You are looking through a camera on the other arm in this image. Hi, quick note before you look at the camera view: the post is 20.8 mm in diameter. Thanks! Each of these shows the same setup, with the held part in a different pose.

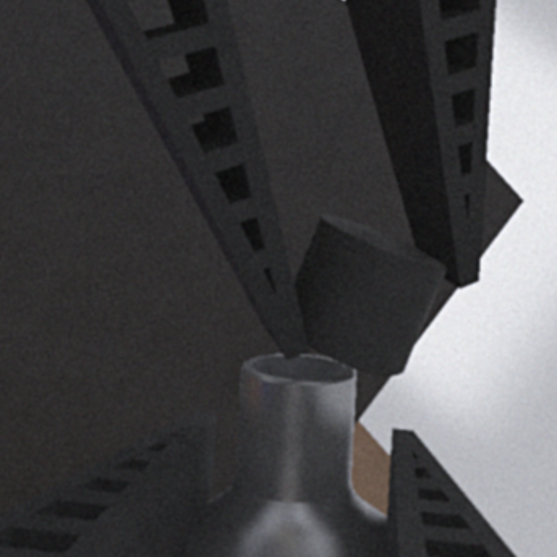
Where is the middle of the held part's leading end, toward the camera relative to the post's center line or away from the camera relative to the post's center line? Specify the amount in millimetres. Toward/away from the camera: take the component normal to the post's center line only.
2.4 mm away

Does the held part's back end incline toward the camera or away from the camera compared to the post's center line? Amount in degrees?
4 degrees toward

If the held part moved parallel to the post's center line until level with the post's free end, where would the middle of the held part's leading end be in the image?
(340, 366)

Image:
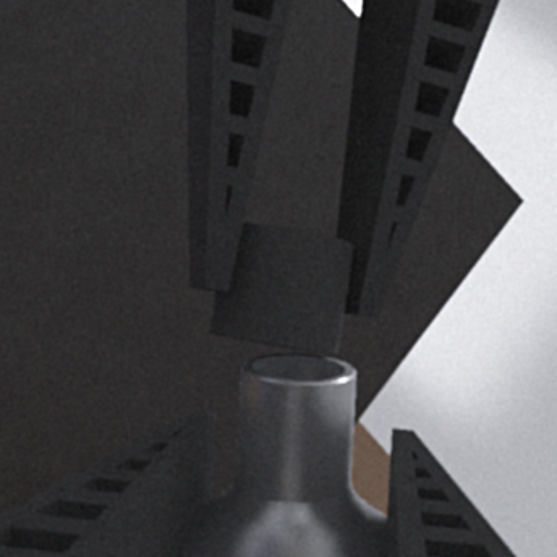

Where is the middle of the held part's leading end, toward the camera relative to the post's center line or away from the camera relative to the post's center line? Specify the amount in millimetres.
4.8 mm away

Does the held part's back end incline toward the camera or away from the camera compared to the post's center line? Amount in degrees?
11 degrees away

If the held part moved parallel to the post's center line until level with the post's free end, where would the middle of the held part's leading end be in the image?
(271, 359)

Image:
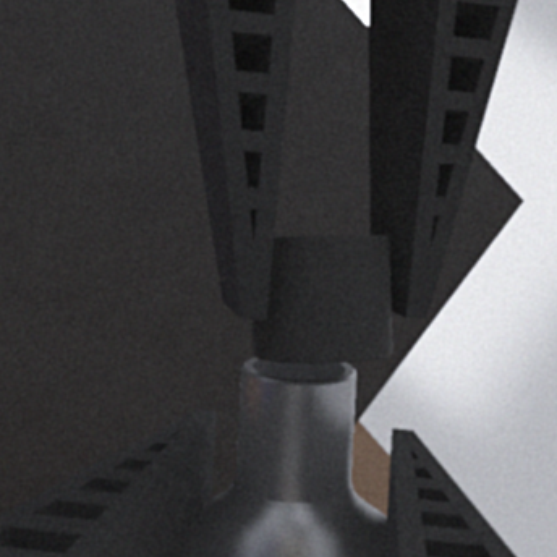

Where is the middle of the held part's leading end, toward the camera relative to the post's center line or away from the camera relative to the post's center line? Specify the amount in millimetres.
3.3 mm toward

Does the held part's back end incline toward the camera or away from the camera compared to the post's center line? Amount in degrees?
6 degrees away

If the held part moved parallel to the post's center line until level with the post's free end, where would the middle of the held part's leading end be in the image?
(321, 372)
